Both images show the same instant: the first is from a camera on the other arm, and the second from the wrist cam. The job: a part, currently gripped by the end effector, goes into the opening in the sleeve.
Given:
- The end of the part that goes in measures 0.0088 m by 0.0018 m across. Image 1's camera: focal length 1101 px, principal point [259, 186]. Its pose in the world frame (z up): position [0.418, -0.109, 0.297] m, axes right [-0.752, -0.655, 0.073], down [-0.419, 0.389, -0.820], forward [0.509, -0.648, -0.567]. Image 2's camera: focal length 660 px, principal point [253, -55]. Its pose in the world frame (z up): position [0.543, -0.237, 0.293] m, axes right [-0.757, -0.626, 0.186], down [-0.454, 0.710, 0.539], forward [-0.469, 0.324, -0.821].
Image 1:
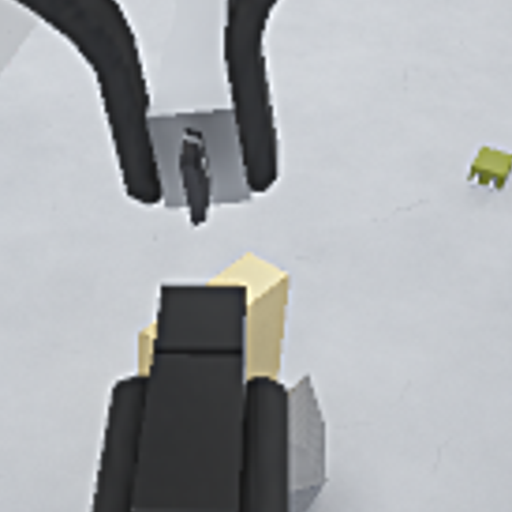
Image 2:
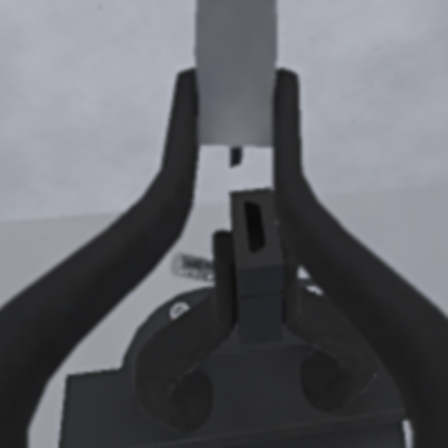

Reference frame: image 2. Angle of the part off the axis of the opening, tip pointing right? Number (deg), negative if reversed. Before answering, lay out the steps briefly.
Tip at [237, 145]
20 mm back along its center line: [238, 44]
If it were straight, that would be at [233, 45]
The difference has a component of 4.6 px right
At about 7.48 px/mm, that's 4.6 / 7.48 = 0.6 mm
Its back end leans asin(0.6 / 20) = 2° that way, so its tip points left
So: -2
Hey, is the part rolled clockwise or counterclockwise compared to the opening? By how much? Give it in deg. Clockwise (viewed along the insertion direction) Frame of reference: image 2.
Clockwise, 8°
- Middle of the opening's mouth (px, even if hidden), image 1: [206, 345]
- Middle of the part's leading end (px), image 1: [193, 195]
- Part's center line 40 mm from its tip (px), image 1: [220, 32]
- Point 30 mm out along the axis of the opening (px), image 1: [220, 166]
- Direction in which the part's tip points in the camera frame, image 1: [-0.05, 0.56, -0.83]
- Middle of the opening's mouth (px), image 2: [254, 225]
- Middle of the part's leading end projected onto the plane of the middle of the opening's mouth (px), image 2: [240, 233]
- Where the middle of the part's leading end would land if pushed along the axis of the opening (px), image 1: [178, 336]
